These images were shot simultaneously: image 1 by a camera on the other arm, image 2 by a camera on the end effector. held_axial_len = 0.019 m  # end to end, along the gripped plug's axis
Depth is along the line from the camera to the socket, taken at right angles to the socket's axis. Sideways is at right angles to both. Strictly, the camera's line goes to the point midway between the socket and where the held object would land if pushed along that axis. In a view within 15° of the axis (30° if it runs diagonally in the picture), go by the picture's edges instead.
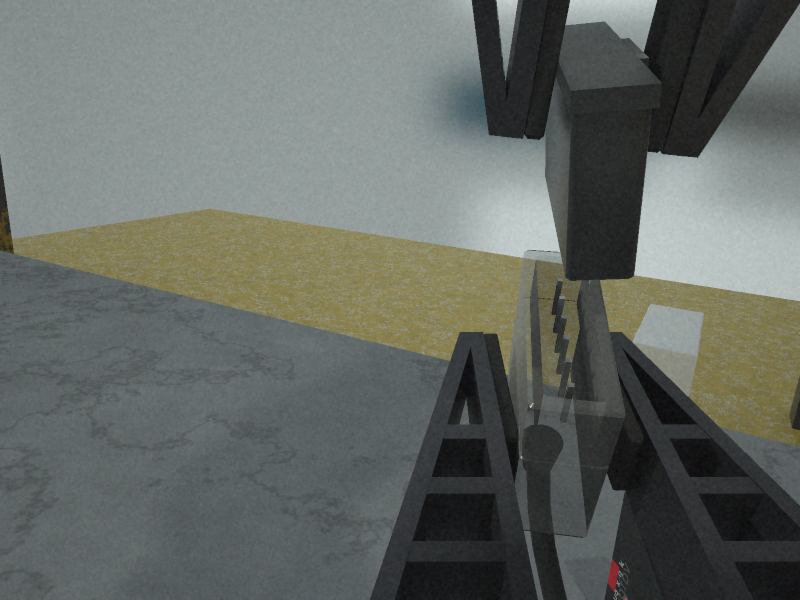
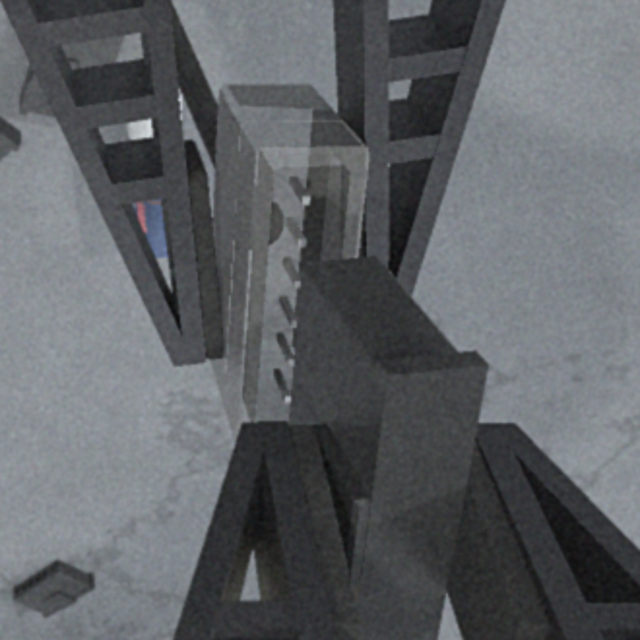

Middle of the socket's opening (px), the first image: [567, 317]
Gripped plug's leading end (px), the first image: [582, 219]
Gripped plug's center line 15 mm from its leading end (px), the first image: [588, 91]
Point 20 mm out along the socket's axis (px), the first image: [596, 173]
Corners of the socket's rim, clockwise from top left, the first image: [535, 254], [584, 258], [609, 402], [543, 396]
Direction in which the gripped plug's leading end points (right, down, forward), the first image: [0.11, 0.84, 0.54]
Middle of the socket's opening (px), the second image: [299, 310]
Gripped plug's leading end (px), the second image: [325, 403]
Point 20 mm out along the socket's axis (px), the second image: [350, 412]
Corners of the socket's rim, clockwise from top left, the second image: [274, 166], [351, 165], [322, 438], [253, 440]
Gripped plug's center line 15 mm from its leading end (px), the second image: [390, 506]
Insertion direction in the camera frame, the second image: [-0.05, -0.47, 0.88]
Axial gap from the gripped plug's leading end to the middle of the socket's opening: 12.5 mm
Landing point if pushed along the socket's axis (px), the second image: [296, 340]
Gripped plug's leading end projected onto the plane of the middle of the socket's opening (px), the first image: [565, 302]
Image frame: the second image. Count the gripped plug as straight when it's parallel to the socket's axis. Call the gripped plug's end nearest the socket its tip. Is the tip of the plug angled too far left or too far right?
Too far left
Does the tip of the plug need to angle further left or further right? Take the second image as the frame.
Further right
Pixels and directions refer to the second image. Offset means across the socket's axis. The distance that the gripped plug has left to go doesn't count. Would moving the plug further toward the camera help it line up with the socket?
Yes
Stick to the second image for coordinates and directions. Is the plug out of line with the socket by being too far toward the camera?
No
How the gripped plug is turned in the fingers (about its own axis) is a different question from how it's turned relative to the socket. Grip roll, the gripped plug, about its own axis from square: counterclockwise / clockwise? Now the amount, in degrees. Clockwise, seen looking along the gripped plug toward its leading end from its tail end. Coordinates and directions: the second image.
Counterclockwise, 1.1 degrees
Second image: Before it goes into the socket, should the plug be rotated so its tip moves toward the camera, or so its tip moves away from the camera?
It should be rotated so its tip moves away from the camera.
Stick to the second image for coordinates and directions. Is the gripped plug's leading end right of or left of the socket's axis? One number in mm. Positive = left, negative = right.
1.5
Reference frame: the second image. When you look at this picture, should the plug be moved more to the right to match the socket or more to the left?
right
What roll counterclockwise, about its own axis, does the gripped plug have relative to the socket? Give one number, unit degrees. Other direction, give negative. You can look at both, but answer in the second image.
1.6
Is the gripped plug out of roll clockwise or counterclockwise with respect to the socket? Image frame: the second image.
Counterclockwise
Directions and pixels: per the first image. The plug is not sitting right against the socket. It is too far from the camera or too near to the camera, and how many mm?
Too far from the camera, by 3.1 mm.
